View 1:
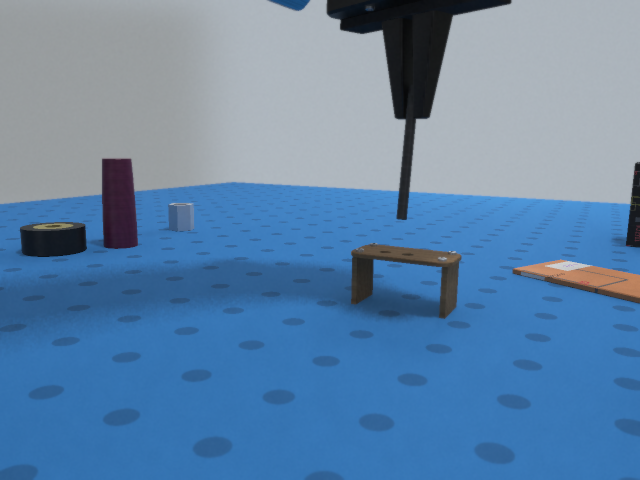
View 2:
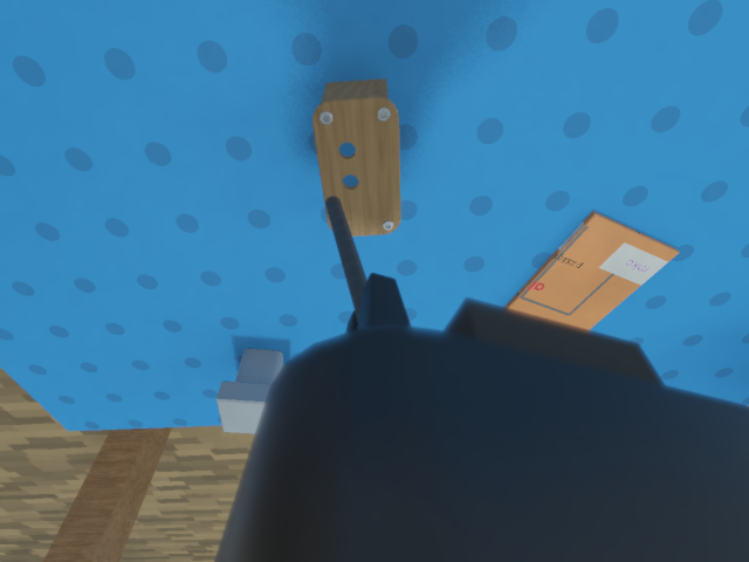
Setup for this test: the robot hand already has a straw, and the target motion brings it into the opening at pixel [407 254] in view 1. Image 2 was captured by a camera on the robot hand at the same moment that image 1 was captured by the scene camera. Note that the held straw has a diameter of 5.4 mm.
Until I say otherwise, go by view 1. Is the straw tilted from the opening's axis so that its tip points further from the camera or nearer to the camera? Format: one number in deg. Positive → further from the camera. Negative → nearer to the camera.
-12

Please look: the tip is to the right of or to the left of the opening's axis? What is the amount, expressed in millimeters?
left, 4 mm

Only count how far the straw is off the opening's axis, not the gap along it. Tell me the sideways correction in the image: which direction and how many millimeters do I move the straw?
Right, 4 mm

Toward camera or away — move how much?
4 mm away from the camera.

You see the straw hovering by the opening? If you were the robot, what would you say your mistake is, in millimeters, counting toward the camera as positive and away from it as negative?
+4 mm
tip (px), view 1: (401, 219)
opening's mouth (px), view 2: (350, 182)
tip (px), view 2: (332, 203)
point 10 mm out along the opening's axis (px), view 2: (349, 194)
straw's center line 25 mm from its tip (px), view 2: (344, 241)
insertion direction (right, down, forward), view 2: [0.00, -0.65, 0.76]
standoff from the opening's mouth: 20 mm
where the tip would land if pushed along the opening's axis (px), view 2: (336, 177)
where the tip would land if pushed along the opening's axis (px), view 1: (400, 255)

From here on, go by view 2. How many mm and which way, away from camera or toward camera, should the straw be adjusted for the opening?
1 mm away from the camera.

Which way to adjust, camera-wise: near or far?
Far.

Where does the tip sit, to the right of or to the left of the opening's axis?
left

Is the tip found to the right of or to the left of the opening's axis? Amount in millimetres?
left, 6 mm
